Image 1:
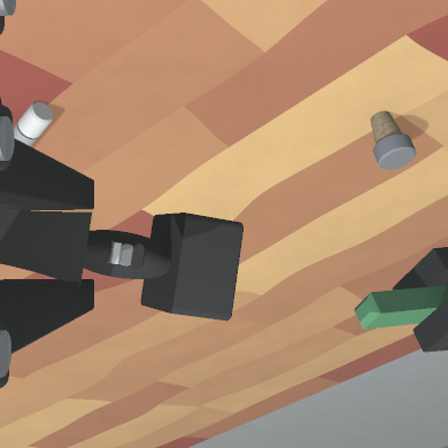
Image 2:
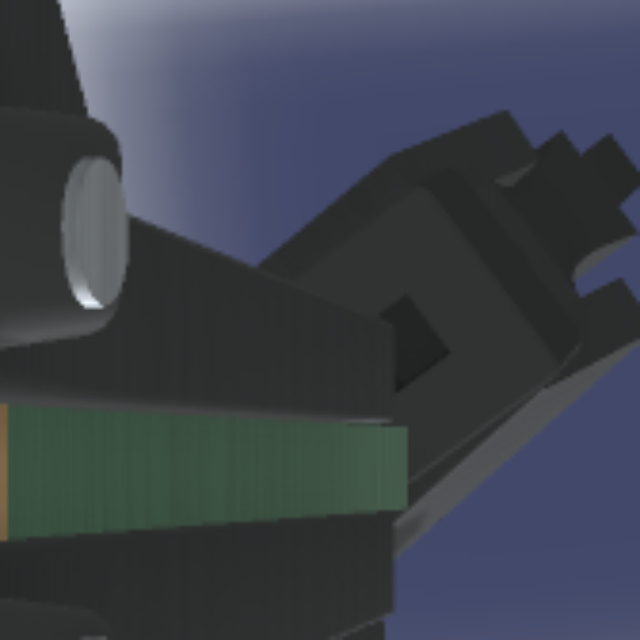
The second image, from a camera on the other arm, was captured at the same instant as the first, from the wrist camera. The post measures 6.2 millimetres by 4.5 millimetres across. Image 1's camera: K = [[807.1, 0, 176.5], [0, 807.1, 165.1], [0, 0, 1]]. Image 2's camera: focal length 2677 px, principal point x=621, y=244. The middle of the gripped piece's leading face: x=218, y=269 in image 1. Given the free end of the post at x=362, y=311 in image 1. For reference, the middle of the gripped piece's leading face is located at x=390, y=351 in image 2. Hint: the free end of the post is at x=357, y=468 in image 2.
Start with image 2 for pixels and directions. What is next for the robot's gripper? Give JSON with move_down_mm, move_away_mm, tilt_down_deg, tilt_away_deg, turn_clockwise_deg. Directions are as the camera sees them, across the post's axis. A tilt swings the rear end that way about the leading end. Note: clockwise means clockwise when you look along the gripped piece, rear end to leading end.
{"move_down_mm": 7.2, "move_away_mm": -6.2, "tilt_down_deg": 13, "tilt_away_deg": -1, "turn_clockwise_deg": -35}

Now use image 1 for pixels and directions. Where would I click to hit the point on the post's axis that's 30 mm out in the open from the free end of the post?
x=222, y=325

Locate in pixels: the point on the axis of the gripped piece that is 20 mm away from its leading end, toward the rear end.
x=104, y=252

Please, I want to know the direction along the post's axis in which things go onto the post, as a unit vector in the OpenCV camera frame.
[0.90, 0.00, 0.45]

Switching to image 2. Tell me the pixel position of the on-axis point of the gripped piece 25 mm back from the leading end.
x=465, y=288

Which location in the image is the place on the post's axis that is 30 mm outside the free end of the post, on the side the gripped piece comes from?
x=469, y=467

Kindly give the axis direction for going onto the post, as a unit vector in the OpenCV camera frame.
[-0.15, -0.08, -0.99]

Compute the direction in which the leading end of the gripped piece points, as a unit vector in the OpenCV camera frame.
[-0.15, 0.15, -0.98]

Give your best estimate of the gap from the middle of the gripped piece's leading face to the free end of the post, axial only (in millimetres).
30.4

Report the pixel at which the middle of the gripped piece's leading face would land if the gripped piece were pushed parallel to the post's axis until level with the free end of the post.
x=262, y=329

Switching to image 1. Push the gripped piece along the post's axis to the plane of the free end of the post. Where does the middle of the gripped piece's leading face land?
x=360, y=260
